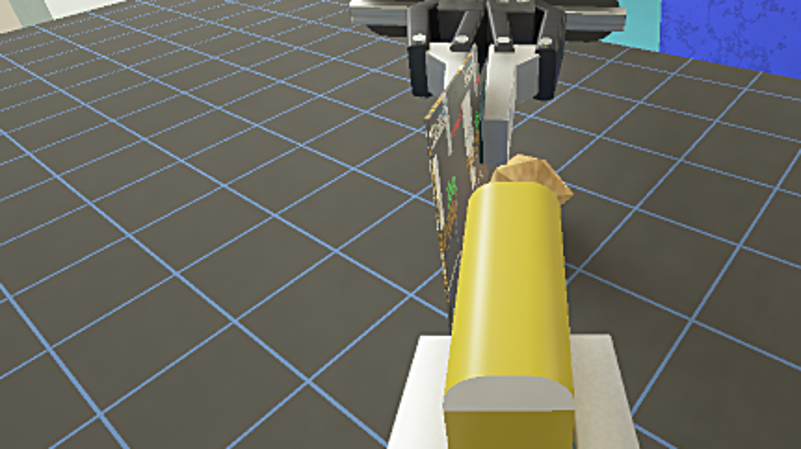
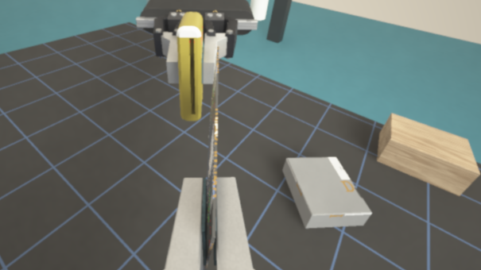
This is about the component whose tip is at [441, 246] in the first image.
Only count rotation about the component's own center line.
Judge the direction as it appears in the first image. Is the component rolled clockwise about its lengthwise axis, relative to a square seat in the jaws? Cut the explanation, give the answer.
no
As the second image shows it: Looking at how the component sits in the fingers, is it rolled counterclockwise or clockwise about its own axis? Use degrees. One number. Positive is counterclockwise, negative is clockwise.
-5.2
